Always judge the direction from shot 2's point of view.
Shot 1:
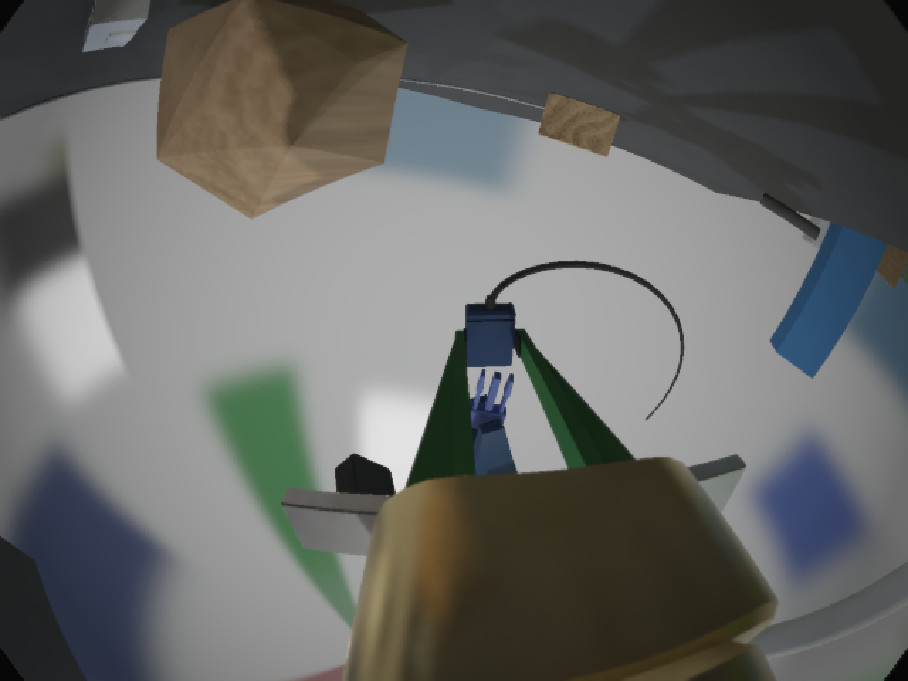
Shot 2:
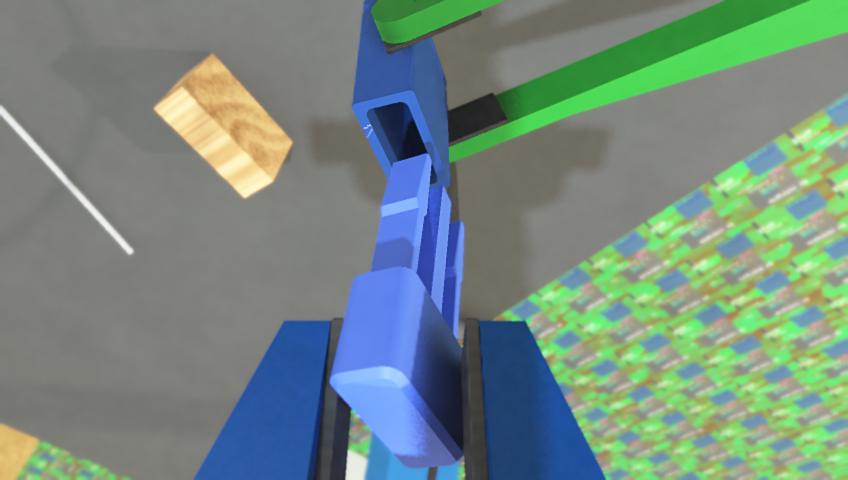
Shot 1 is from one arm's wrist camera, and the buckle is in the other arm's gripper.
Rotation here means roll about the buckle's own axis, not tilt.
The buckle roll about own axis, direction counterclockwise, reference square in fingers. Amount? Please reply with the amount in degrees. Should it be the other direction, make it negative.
23
